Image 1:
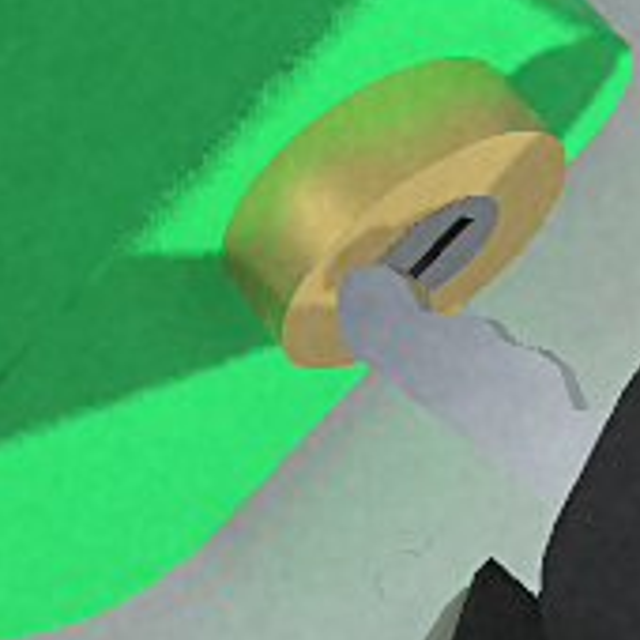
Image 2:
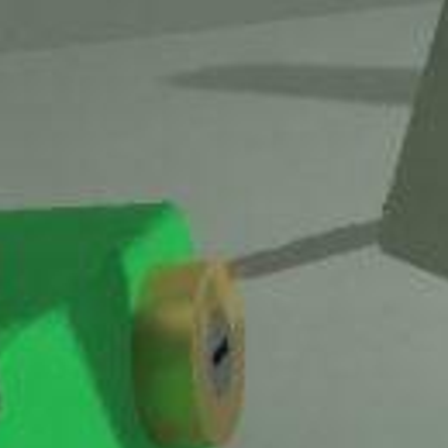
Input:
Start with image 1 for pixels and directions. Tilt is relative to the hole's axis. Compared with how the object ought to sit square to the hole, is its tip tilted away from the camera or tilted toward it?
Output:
Away from the camera

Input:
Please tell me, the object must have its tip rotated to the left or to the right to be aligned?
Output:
To the right.

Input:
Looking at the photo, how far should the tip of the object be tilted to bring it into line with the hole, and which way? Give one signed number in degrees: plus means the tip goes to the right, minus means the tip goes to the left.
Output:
13.9°

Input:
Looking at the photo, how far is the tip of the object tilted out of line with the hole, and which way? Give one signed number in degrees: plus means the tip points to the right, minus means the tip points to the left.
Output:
-13.9°

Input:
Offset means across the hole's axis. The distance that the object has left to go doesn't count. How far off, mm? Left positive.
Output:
7 mm

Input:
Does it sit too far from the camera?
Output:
No.

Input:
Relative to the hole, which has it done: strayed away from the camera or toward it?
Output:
toward
